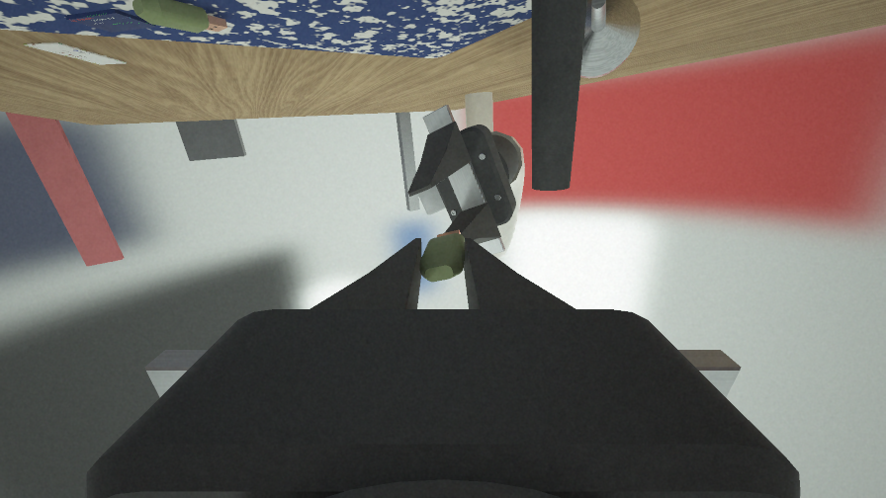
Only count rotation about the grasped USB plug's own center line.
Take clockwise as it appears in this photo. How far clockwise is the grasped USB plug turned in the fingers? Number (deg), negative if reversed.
-16
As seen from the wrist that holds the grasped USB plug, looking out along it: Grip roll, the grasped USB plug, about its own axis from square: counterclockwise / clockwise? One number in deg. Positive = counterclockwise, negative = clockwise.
16
